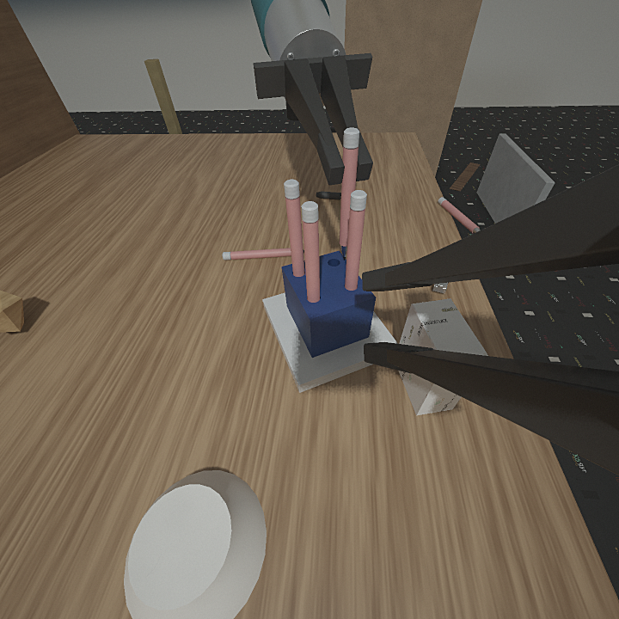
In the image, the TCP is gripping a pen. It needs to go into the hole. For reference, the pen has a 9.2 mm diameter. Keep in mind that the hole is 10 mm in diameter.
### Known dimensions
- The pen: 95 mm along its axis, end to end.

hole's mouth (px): [333, 262]
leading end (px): [344, 260]
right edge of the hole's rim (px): [340, 262]
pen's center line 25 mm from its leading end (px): [345, 233]
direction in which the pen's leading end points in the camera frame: [0.03, 0.67, 0.74]
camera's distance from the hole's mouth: 24.7 cm
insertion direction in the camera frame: [0.03, 0.67, 0.74]
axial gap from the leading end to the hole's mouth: 0.2 mm
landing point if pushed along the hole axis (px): [344, 260]
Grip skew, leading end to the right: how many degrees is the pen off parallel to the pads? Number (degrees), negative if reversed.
-0.1
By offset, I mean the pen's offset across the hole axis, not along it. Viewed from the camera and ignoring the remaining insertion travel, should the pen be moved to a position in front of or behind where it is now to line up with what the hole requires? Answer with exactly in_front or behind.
in_front
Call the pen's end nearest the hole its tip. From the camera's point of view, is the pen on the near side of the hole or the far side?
The far side.
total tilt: 0.0°
